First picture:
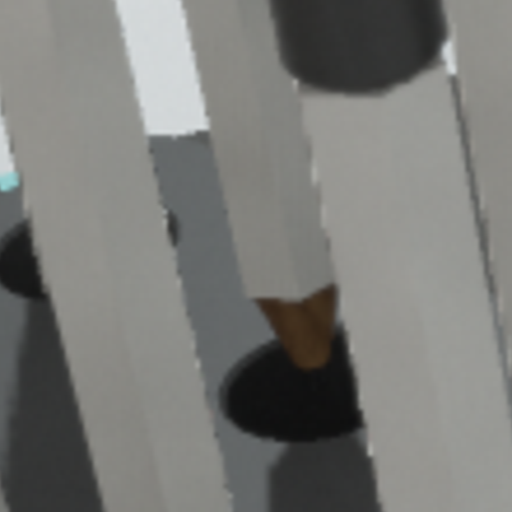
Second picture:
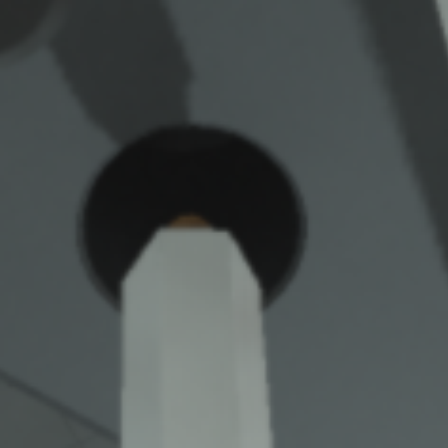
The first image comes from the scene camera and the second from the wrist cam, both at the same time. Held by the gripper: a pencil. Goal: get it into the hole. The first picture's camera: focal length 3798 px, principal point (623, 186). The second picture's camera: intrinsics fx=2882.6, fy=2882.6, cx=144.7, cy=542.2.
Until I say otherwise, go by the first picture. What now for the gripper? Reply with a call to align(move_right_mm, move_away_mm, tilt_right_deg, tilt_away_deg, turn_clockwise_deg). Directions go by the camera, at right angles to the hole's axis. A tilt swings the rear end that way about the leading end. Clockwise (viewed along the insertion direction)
align(0.4, 1.2, 0, 0, 0)
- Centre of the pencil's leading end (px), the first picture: (317, 388)
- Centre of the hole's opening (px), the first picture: (320, 381)
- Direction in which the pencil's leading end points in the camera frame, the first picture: [0.13, 0.85, 0.51]
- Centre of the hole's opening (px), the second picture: (191, 230)
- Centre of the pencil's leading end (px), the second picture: (189, 217)
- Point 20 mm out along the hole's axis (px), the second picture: (195, 342)
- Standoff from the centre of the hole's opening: 0 mm
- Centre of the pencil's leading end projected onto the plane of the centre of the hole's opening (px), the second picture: (189, 216)
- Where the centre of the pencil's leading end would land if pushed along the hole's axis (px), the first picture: (318, 389)

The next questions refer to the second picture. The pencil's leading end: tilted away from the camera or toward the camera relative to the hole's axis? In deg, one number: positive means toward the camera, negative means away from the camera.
0
